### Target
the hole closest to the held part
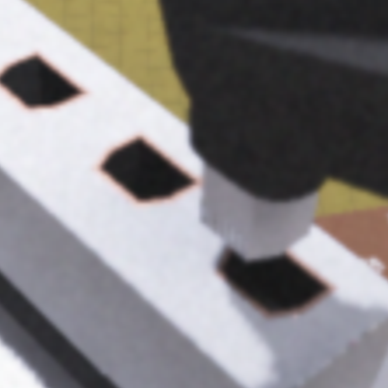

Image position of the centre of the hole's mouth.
[270, 275]
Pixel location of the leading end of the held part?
[249, 225]
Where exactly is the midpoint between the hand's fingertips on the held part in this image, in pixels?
[242, 1]
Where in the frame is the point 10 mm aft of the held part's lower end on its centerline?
[255, 171]
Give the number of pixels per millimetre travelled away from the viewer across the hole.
4.8
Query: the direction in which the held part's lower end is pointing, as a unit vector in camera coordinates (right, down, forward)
[-0.05, 0.60, 0.80]
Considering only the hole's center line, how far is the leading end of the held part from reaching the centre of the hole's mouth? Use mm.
6 mm
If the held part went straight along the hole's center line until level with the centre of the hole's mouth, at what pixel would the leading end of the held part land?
[244, 252]
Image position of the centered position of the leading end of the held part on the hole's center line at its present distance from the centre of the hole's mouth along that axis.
[275, 249]
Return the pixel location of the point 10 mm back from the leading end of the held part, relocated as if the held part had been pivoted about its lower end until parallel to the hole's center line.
[258, 173]
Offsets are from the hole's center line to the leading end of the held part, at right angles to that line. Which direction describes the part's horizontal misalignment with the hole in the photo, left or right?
Left
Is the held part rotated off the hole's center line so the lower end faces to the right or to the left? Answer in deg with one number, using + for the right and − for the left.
2
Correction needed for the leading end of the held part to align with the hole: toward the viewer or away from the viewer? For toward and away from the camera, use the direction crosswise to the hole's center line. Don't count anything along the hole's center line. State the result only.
toward
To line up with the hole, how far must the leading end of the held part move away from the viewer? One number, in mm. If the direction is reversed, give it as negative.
-4
